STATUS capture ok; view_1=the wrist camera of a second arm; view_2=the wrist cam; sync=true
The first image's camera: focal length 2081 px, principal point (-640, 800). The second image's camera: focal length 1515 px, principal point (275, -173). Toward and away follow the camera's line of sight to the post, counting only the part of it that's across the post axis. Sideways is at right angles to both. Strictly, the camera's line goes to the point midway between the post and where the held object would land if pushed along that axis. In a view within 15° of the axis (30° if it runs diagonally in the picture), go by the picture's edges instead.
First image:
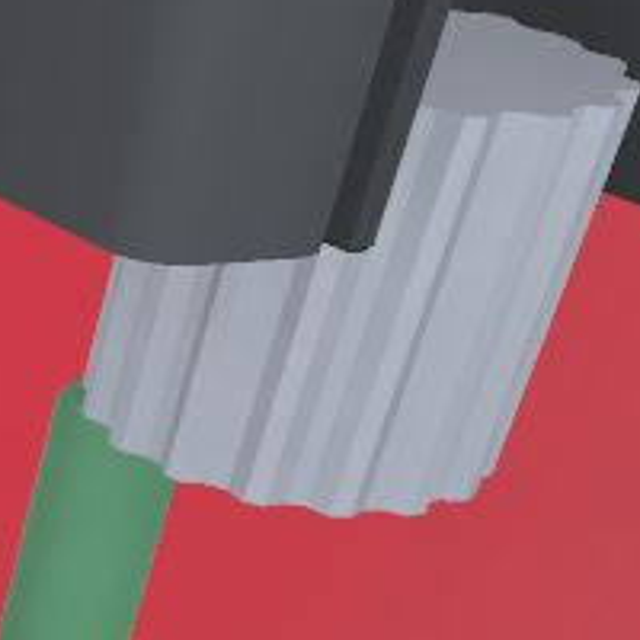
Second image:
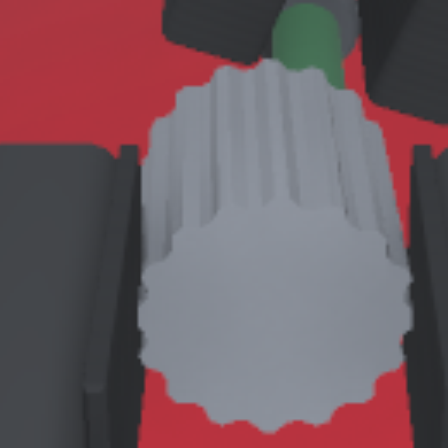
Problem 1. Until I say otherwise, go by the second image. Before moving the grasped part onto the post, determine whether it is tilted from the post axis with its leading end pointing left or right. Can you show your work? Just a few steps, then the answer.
Leading end at (264, 167)
10 mm back along its center line: (270, 253)
If it were straight, that would be at (266, 257)
The difference has a component of 4.3 px right
At about 15.37 px/mm, that's 4.3 / 15.37 = 0.3 mm
Its tail end leans asin(0.3 / 10) = 2° that way, so its leading end points left
Final answer: left
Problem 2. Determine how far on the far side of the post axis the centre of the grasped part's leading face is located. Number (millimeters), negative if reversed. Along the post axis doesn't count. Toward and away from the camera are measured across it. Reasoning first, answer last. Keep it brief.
The second image: leading end at (264, 167), post at (319, 226)
The first image: leading end at (281, 425), post at (127, 397)
Let g be the gap along the axis, d the offset away from the second image's camera, and s the offset to the right in the second image
s ≈ -3.7 mm
In the second image it looks -4.3 mm out along the axis: 0.6 g + 0.8 d + 0.02 s = -4.3
In the first image it looks 0.0 mm out along the axis: 0.94 g + 0.24 d - 0.25 s = 0.0
Solving: g = 0.5 mm, d = -5.6 mm
Final answer: -5.6
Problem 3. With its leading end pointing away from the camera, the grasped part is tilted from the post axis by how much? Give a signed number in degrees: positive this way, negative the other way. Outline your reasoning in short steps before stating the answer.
Leading end at (264, 167)
10 mm back along its center line: (270, 253)
If it were straight, that would be at (266, 257)
The difference has a component of 3.3 px closer to the camera
At about 12.58 px/mm, that's 3.3 / 12.58 = 0.3 mm
Its tail end leans asin(0.3 / 10) = 2° that way, so its leading end points farther from the camera
Final answer: 2
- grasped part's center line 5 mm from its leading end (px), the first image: (314, 319)
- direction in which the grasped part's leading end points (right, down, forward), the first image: [-0.03, 0.81, 0.58]
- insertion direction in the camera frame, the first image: [-0.05, 0.83, 0.55]
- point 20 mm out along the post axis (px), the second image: (334, 430)
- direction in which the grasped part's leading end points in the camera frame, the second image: [-0.04, -0.35, 0.93]
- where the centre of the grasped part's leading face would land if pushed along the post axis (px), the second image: (264, 163)
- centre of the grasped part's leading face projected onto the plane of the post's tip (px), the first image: (277, 435)
